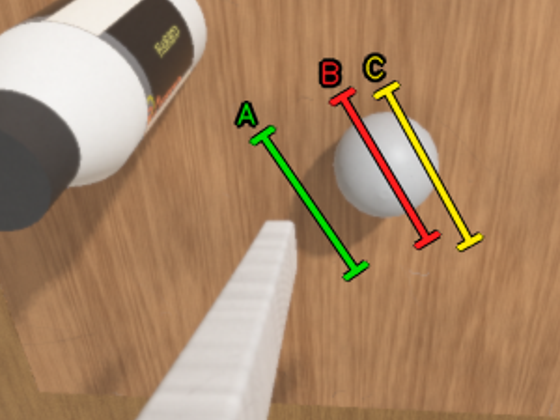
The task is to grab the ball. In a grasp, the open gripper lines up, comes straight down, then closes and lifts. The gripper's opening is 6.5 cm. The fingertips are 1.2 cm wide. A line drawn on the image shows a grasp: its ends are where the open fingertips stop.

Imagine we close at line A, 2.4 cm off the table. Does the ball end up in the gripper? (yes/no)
no
